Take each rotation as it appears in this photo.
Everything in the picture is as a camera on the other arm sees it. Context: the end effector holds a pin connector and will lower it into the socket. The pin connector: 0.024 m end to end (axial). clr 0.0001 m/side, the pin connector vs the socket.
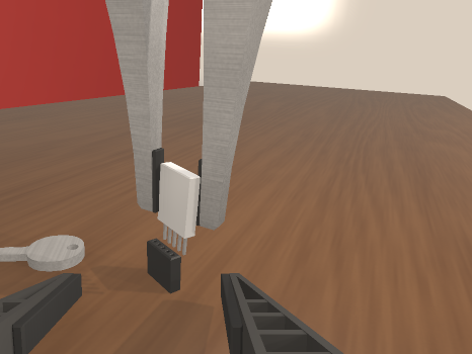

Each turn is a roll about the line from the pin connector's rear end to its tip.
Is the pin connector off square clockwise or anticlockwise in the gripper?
Clockwise
